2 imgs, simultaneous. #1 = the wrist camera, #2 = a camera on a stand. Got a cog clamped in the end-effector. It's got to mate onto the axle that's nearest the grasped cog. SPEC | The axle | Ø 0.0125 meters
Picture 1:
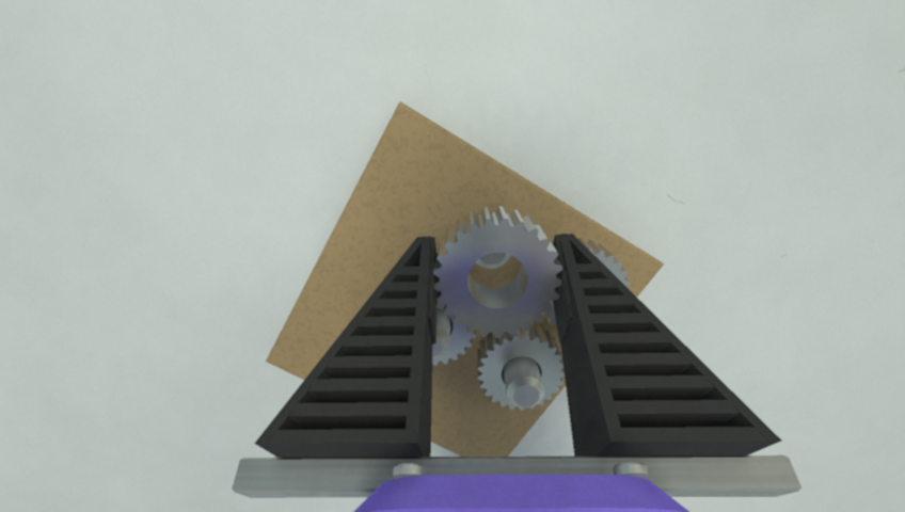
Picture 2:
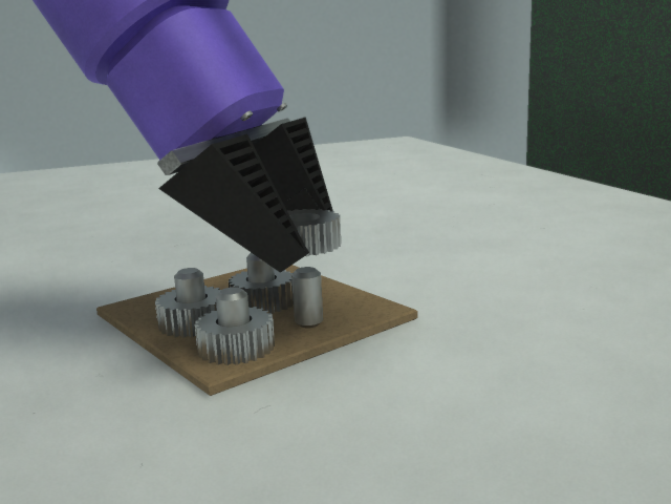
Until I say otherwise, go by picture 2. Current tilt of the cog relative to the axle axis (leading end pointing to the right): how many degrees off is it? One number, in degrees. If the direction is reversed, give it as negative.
0
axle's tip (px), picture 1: (491, 250)
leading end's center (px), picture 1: (494, 263)
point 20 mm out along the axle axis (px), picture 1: (496, 276)
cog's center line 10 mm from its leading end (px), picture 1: (496, 277)
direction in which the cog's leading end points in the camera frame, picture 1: [0.02, -0.33, 0.94]
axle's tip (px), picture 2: (305, 269)
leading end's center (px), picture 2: (304, 246)
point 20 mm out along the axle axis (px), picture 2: (303, 224)
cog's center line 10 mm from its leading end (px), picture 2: (303, 223)
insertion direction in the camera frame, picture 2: [0.04, 0.96, 0.28]
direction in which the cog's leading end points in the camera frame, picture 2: [0.04, 0.96, 0.28]
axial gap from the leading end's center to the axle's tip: 10.6 mm
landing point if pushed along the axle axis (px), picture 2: (306, 269)
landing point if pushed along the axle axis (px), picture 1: (491, 250)
